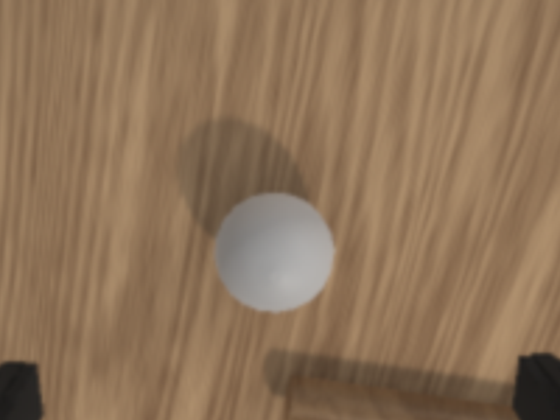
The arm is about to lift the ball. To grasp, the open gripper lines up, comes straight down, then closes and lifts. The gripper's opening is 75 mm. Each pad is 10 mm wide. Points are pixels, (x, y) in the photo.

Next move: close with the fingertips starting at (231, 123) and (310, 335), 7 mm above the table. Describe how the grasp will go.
It's held firmly, and lifts cleanly.
